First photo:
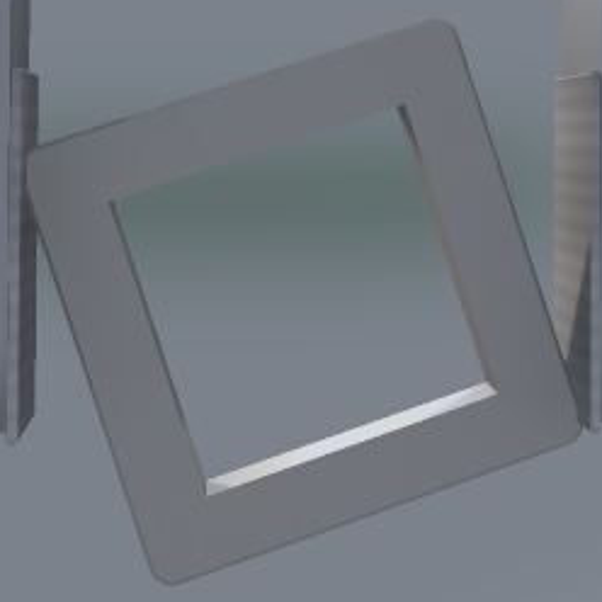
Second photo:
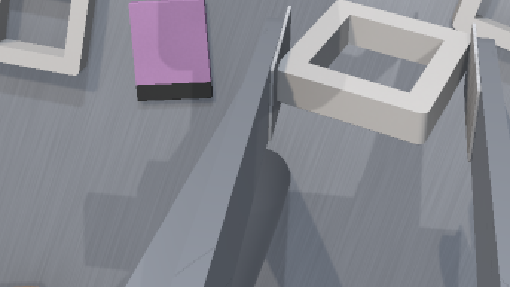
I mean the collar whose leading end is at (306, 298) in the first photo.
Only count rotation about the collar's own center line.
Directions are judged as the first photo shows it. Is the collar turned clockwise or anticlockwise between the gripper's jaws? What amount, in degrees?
18° anticlockwise
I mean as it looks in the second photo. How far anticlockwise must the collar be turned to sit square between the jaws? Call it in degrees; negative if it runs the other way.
18
